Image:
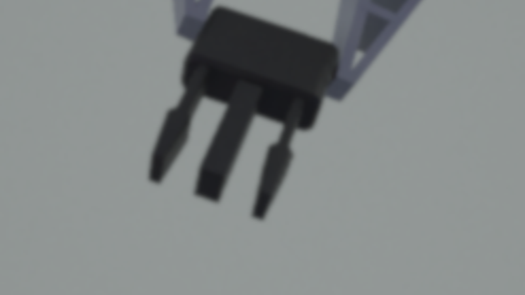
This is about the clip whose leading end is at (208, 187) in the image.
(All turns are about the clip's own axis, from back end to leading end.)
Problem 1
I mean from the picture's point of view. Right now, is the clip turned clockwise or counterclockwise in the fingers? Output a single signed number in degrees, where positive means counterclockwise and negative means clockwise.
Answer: 10

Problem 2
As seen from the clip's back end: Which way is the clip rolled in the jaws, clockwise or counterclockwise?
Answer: clockwise

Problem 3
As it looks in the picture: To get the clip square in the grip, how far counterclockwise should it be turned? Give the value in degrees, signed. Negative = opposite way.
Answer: -10

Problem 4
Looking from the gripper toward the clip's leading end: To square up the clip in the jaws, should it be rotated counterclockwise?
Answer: yes
